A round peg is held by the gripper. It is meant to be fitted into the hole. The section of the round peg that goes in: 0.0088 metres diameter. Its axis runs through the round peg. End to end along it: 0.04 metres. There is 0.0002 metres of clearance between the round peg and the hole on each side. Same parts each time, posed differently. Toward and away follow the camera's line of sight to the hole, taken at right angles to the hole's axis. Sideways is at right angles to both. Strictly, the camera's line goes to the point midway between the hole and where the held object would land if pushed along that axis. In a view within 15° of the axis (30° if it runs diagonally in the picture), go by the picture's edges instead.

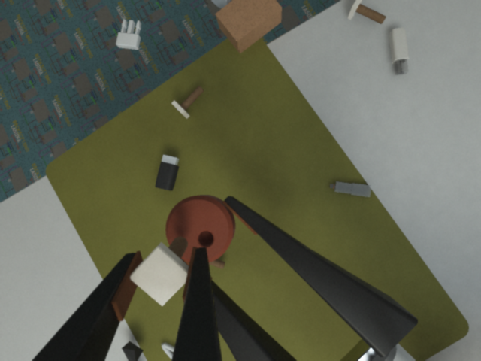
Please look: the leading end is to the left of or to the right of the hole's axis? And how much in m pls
left, 0.0134 m
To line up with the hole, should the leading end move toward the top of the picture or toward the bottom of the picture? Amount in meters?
up, 0.0016 m
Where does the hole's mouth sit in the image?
(205, 238)
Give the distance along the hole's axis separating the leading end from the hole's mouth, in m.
0.0061 m

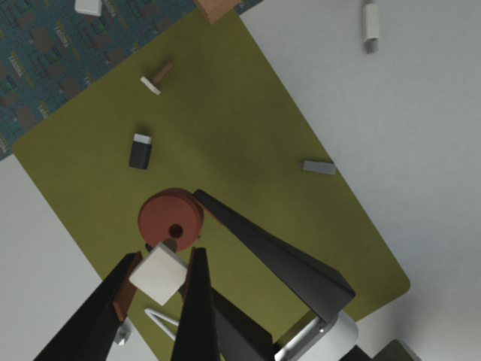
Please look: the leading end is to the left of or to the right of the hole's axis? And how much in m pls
right, 0.0017 m
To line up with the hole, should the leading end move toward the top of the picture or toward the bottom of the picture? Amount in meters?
up, 0.0014 m
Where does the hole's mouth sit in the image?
(175, 231)
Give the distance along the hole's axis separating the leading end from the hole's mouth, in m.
0.0215 m

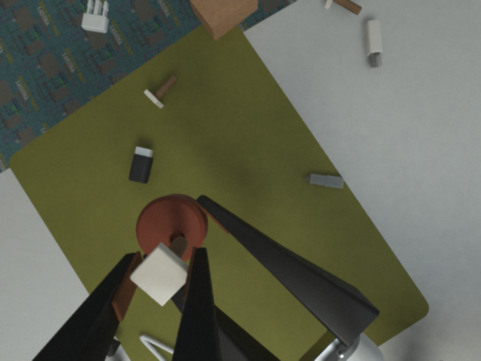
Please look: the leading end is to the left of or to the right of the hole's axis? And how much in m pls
right, 0.0031 m
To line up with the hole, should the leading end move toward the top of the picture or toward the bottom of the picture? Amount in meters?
up, 0.0011 m
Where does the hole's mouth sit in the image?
(177, 239)
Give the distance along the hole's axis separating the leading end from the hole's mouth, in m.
0.0045 m

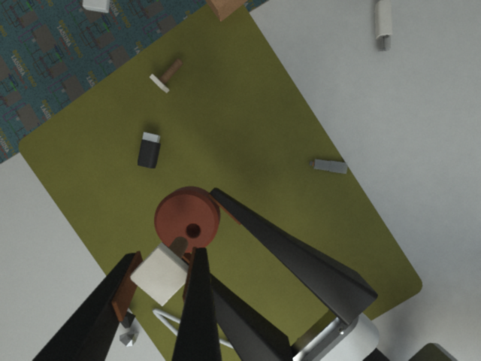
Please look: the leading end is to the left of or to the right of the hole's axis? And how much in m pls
left, 0.0023 m
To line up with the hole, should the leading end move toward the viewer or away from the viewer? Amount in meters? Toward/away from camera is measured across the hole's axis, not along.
toward, 0.0039 m
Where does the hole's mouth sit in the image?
(193, 230)
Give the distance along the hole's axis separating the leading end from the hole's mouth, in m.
0.0167 m

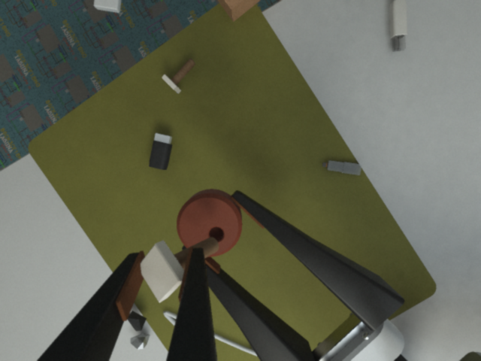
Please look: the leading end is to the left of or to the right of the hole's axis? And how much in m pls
0.0000 m
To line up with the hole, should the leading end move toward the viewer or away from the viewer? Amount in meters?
0.0000 m
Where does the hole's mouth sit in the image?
(216, 234)
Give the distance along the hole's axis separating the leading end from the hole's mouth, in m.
0.0171 m

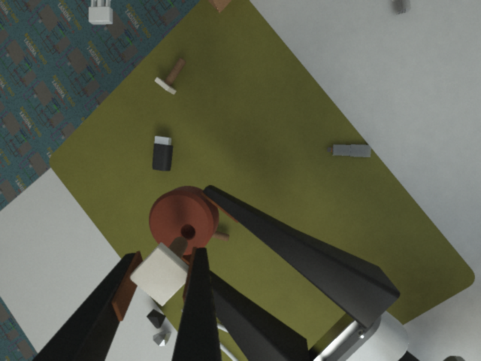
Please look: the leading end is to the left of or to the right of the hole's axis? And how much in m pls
left, 0.0009 m
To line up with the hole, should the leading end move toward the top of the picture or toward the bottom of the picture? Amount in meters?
up, 0.0035 m
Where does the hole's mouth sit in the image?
(187, 231)
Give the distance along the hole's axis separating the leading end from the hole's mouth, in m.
0.0099 m

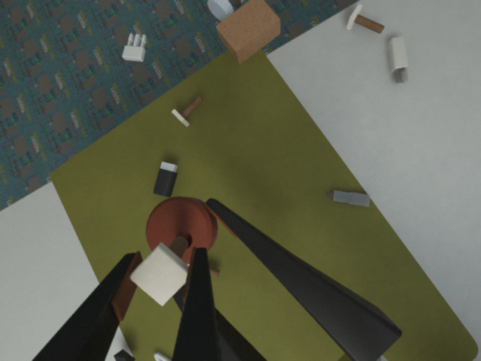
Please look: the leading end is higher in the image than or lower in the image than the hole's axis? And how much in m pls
lower, 0.0009 m
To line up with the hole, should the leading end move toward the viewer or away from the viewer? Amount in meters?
toward, 0.0011 m
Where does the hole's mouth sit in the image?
(184, 240)
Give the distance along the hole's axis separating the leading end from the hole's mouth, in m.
0.0041 m

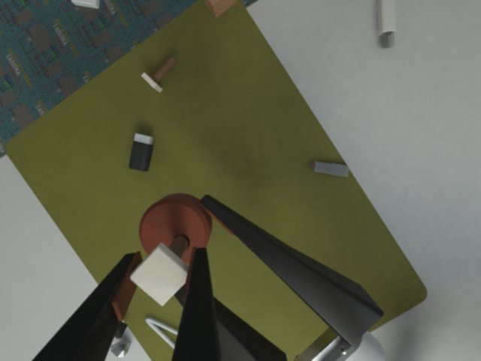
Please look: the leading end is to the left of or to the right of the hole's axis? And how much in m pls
0.0000 m
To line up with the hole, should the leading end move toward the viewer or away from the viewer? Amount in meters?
0.0000 m
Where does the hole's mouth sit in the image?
(181, 242)
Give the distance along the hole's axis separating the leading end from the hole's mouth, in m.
0.0017 m
